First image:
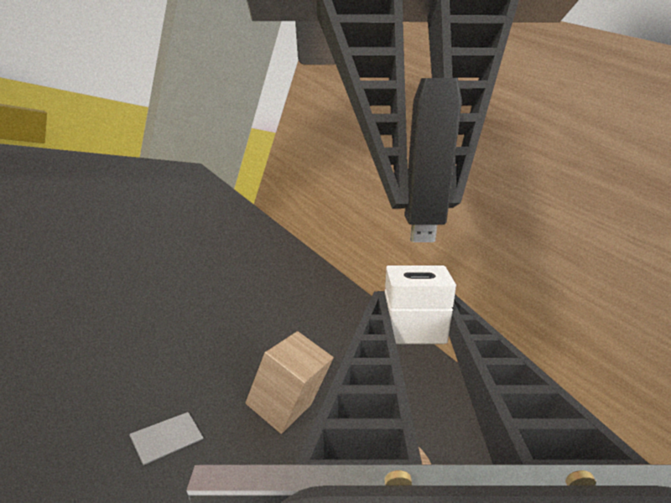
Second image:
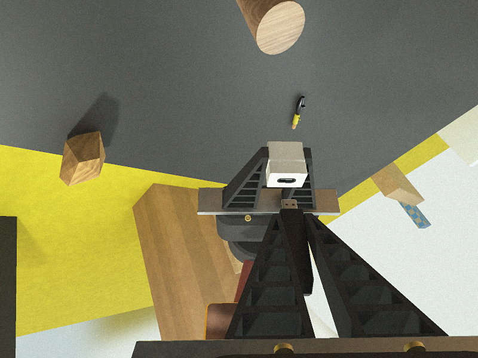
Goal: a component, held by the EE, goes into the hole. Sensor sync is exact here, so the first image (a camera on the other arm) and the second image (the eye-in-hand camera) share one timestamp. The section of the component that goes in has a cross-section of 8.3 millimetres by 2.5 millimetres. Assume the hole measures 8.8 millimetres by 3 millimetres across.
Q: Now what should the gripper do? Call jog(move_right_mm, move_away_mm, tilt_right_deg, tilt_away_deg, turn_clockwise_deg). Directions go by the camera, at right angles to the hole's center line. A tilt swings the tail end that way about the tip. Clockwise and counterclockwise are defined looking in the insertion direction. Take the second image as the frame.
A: jog(0.1, 0.0, 0, 0, 0)
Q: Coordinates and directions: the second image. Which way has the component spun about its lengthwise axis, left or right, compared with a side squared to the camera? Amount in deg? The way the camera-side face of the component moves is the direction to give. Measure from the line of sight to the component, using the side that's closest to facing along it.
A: Can't tell exactly from this view: somewhere between 6° right and 37° right. A closer look or another angle would help.
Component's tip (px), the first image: x=422, y=240
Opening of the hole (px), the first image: x=419, y=275
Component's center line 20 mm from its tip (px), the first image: x=428, y=180
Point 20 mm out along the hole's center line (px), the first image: x=425, y=219
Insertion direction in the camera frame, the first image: [0.00, 0.91, 0.40]
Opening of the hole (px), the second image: x=286, y=180
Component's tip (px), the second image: x=288, y=200
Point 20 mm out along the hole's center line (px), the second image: x=290, y=212
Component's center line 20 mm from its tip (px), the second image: x=293, y=234
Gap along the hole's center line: 13 mm
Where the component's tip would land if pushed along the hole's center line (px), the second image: x=286, y=180
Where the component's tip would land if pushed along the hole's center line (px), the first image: x=419, y=275
